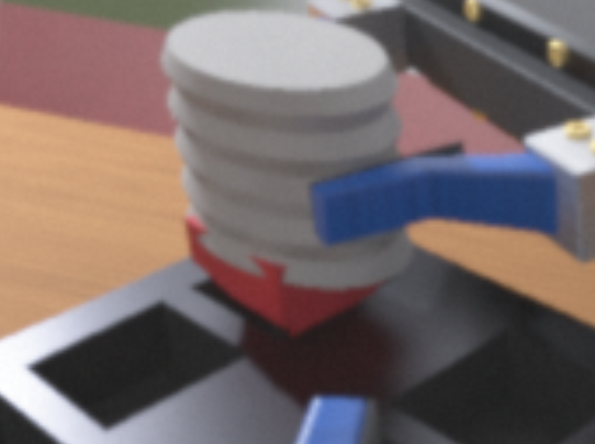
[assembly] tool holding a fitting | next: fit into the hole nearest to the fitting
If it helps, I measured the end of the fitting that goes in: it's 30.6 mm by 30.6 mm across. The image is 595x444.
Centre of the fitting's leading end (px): [304, 296]
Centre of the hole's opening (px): [293, 281]
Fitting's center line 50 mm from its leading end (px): [275, 62]
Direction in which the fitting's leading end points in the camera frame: [0.06, 0.92, 0.40]
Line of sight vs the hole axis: 60 degrees
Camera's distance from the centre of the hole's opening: 27.1 cm
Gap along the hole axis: 2 mm
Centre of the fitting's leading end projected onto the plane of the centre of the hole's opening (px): [305, 303]
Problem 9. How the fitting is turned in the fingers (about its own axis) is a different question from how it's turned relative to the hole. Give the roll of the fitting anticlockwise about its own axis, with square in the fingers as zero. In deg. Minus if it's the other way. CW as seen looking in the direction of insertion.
15
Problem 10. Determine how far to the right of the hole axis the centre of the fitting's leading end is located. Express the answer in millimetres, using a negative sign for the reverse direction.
2
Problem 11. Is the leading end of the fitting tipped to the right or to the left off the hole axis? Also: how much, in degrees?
0 degrees
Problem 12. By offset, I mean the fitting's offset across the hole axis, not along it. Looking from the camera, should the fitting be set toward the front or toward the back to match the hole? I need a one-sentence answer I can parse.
It should be set toward the back.
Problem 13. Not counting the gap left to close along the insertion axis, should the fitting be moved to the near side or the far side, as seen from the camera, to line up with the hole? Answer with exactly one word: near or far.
far
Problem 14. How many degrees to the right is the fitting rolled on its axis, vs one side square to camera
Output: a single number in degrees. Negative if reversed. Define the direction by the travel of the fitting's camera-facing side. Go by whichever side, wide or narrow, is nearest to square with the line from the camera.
33
